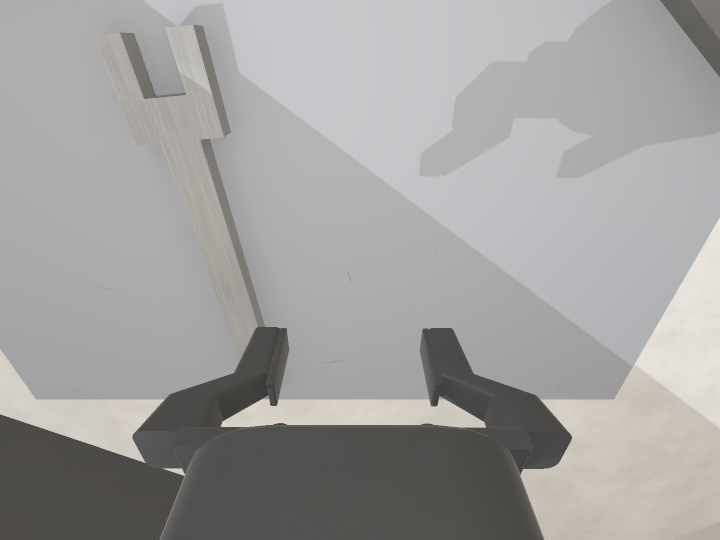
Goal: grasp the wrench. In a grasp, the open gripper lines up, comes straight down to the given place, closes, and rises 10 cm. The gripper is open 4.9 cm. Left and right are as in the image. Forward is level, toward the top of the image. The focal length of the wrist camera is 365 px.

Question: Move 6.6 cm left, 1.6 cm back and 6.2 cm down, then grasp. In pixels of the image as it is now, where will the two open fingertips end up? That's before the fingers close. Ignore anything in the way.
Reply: [186, 280] and [278, 281]

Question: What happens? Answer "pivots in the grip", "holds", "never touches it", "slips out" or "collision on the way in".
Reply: holds

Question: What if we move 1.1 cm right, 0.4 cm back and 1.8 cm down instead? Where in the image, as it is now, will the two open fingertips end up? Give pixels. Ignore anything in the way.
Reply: [321, 315] and [439, 316]

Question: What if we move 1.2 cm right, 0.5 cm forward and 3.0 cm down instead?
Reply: [324, 280] and [438, 281]

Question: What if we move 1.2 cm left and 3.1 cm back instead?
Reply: [266, 394] and [385, 395]

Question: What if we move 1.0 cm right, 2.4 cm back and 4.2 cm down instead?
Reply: [327, 315] and [424, 316]

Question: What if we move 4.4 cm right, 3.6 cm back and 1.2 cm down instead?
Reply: [398, 379] and [507, 380]

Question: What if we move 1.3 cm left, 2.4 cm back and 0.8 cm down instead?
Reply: [267, 368] and [382, 369]

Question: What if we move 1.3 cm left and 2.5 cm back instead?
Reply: [262, 384] and [383, 384]

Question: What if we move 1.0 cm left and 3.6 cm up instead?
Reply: [232, 425] and [403, 426]
